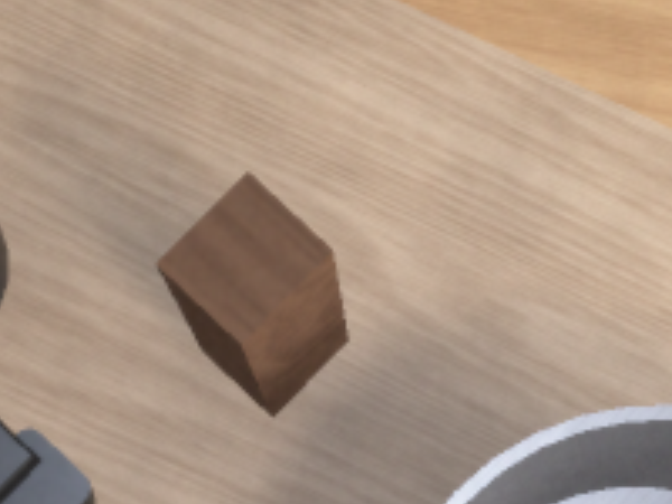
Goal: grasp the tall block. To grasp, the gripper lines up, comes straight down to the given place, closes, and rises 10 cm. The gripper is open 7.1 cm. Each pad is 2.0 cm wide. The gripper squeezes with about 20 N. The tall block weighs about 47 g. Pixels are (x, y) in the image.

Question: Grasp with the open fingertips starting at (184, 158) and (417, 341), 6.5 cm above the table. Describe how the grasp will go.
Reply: It's held firmly, and lifts cleanly.
